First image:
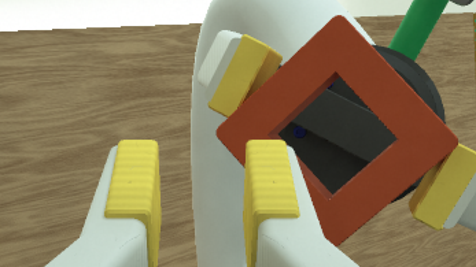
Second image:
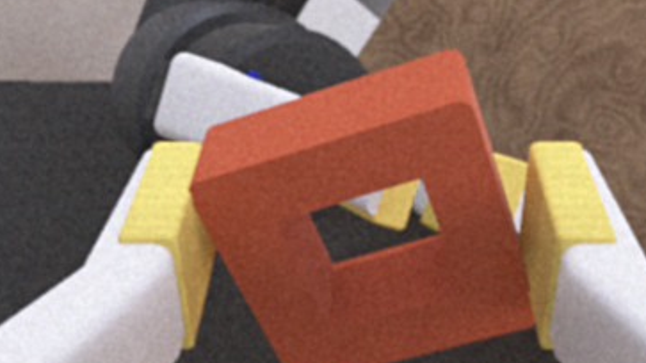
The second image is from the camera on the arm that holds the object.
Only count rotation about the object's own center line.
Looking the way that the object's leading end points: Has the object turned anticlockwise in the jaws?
Yes
